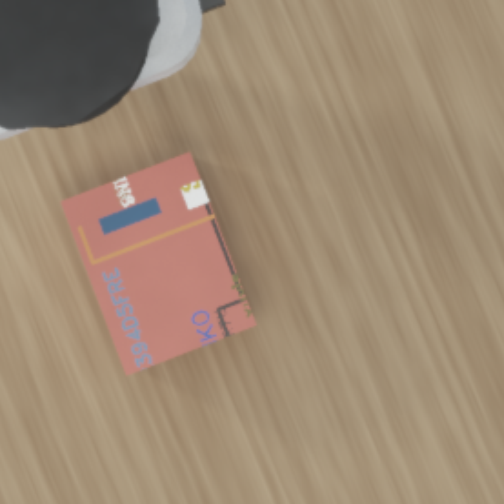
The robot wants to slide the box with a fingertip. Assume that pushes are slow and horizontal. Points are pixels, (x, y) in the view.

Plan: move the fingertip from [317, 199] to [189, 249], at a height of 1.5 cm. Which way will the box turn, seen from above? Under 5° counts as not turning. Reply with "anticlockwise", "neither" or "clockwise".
neither
